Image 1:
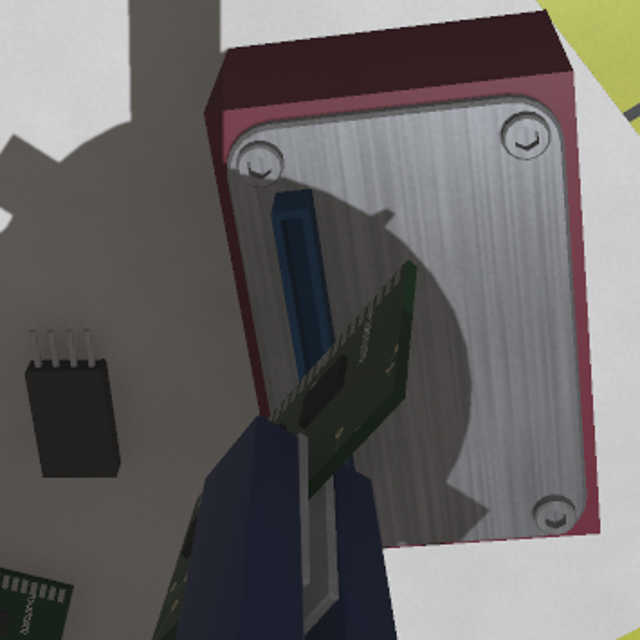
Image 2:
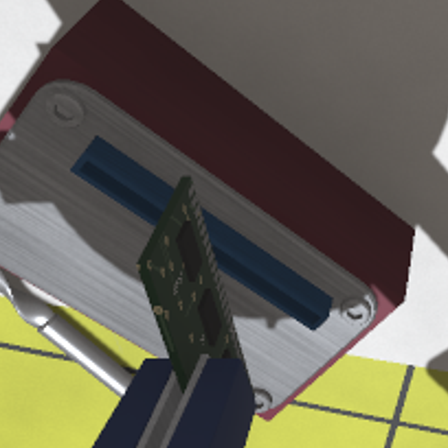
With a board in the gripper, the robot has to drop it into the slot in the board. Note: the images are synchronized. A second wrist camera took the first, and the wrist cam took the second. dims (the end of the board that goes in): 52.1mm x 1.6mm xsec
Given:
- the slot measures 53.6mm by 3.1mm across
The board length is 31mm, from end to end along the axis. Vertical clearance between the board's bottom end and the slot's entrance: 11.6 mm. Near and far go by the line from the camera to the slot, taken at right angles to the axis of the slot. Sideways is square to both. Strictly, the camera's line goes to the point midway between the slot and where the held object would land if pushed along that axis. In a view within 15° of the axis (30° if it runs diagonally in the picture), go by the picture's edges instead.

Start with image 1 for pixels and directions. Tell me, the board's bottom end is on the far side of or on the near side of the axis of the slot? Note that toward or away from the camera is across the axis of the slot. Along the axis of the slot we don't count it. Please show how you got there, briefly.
Image 1: leading end at (300, 388), slot at (316, 376)
Image 2: leading end at (222, 296), slot at (208, 249)
Let g be the gap along the axis, d the offset away from image 1's camera, and s the offset to the right in image 1
s ≈ -2.1 mm
In image 1 it looks 1.9 mm out along the axis: 0.55 g + 0.83 d + 0.01 s = 1.9
In image 2 it looks 7.4 mm out along the axis: 0.6 g - 0.36 d + 0.71 s = 7.4
Solving: g = 11.6 mm, d = -5.4 mm
Answer: near side
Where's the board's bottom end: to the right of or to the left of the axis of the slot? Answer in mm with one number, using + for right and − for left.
-2.1
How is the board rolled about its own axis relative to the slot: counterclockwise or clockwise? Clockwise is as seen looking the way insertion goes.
clockwise
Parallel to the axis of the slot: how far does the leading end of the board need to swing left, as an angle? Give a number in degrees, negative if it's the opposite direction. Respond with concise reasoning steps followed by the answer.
Leading end at (300, 388)
10 mm back along its center line: (291, 430)
If it were straight, that would be at (296, 430)
The difference has a component of 5.1 px left
At about 7.47 px/mm, that's 5.1 / 7.47 = 0.7 mm
Its back end leans asin(0.7 / 10) = 4° that way, so its leading end points right
Answer: 4
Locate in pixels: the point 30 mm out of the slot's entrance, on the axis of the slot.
(304, 506)
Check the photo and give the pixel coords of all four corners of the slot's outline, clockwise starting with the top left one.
(280, 219), (301, 217), (349, 516), (329, 517)
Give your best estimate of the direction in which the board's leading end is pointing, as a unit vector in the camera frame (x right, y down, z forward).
[0.14, -0.40, 0.91]
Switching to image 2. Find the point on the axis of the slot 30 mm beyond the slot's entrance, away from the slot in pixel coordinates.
(166, 340)
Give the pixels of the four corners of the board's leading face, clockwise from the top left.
(183, 178), (192, 178), (255, 394), (247, 394)
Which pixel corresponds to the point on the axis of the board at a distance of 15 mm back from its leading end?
(206, 340)
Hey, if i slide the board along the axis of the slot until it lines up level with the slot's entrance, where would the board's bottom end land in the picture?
(235, 263)
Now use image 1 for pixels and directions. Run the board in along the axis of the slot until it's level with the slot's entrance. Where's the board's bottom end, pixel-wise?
(305, 344)
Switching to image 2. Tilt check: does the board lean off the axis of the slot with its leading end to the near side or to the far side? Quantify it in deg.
far side, 4°
